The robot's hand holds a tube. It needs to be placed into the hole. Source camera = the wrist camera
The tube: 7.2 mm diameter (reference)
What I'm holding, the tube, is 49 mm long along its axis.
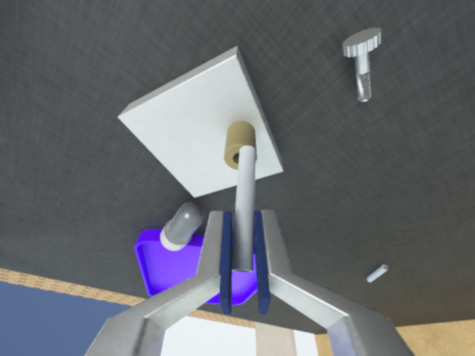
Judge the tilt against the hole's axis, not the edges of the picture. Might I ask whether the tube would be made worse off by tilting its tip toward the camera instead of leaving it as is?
Yes

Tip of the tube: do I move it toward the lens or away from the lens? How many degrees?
Away from the lens, 14°

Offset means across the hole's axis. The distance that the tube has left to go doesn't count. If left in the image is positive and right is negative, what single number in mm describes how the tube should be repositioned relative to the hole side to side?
+3 mm

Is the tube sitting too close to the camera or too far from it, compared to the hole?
Too close

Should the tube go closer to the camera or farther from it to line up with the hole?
Farther

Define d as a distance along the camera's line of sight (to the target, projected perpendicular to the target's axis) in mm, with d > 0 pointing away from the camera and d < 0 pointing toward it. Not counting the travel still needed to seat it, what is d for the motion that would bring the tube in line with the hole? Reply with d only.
7

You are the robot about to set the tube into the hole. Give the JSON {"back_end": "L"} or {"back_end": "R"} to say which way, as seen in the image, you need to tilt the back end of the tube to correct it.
{"back_end": "R"}

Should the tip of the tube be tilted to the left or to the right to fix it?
The tip should be tilted to the left.

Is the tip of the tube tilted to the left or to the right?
The tip is tilted to the right.
